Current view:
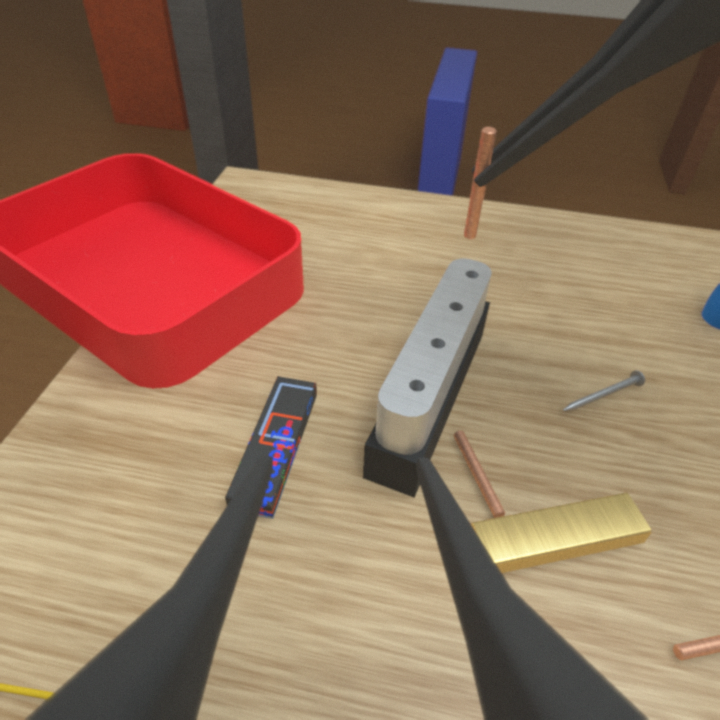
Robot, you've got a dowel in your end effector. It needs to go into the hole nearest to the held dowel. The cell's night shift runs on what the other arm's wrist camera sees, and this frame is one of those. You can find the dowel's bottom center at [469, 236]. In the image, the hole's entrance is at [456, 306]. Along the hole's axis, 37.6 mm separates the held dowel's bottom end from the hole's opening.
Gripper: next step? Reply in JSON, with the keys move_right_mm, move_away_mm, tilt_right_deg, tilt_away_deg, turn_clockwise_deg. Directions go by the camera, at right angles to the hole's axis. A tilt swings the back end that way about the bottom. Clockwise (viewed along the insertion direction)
{"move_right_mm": -0.3, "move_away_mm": -0.5, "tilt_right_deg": 0, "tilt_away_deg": 0, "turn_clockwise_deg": 0}

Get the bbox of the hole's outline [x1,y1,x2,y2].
[449, 302, 463, 311]

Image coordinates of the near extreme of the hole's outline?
[455, 311]

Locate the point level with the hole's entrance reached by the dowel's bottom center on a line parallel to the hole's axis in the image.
[457, 306]

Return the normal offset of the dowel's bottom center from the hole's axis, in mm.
0.6
